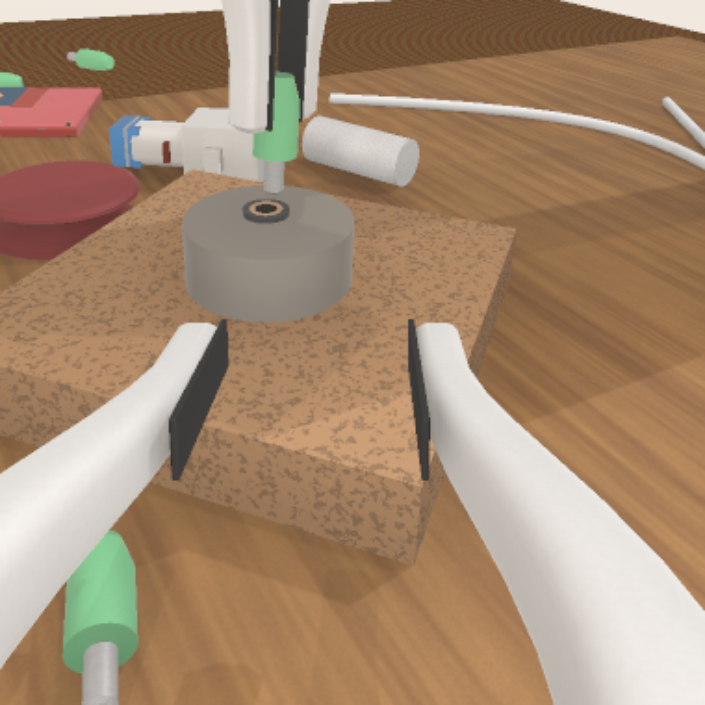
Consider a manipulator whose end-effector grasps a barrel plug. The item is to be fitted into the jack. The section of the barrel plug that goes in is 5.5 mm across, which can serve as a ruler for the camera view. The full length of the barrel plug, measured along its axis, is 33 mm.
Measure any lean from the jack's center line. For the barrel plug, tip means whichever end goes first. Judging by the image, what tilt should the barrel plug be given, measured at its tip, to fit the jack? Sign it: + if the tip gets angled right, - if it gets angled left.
2.3°
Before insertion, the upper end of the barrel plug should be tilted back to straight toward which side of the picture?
Left
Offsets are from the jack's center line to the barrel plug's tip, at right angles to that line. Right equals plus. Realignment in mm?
-2 mm
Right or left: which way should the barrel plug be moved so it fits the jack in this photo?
left
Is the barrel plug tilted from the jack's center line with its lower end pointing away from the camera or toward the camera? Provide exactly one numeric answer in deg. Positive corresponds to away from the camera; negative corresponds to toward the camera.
-2.5
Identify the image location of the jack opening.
(266, 208)
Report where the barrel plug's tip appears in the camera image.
(273, 191)
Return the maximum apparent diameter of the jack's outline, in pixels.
23 px
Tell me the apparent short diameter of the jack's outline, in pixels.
9 px
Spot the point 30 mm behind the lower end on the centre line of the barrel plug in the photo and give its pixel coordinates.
(277, 86)
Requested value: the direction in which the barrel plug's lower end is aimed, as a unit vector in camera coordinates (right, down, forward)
[-0.08, 0.93, 0.35]
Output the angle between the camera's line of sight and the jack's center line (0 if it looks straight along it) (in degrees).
65.2°
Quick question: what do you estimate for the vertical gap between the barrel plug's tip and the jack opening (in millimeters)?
5 mm
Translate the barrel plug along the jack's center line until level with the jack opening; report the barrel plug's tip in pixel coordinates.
(273, 206)
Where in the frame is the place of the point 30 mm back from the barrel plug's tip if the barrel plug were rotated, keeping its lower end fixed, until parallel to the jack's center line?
(273, 87)
